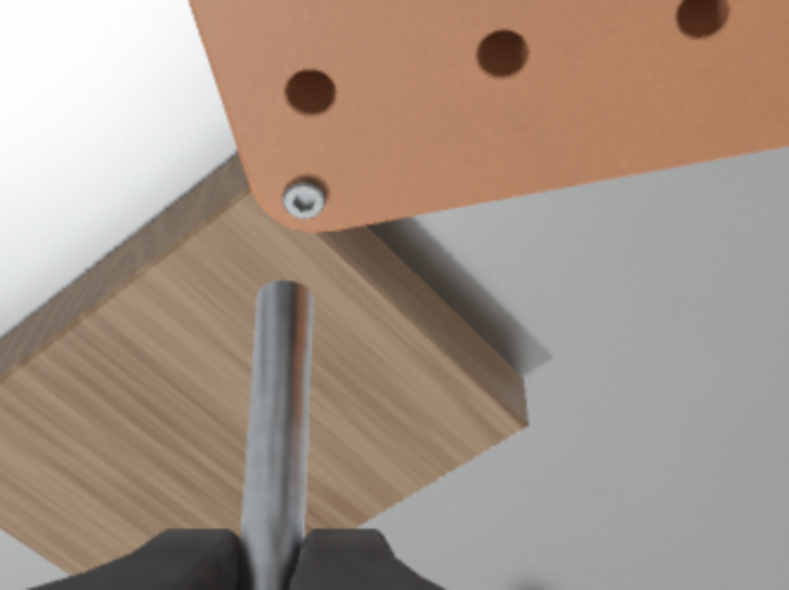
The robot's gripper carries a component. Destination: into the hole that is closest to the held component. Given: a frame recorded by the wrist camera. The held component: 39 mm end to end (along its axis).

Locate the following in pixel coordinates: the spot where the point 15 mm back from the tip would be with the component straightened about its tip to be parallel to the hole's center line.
[274, 423]
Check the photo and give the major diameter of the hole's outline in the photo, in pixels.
50
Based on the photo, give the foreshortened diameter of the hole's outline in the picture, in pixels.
44
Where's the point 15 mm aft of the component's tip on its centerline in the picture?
[277, 451]
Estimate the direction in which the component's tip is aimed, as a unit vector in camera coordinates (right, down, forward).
[0.00, -0.82, 0.57]
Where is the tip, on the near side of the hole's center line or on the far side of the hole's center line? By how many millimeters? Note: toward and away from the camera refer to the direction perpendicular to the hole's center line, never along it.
1.8 mm to the near side
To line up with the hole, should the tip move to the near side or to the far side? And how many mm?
1.8 mm to the far side
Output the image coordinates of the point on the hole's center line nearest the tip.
[293, 317]
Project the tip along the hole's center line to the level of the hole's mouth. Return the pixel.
[304, 76]
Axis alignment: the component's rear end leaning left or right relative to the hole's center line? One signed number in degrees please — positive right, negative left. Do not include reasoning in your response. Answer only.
+1
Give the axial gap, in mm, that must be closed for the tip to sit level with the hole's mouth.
36.6 mm
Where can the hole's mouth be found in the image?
[311, 92]
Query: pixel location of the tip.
[285, 298]
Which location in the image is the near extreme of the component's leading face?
[286, 280]
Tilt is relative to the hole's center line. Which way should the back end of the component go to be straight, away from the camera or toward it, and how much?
Toward the camera, 12 degrees.
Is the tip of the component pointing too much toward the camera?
Yes
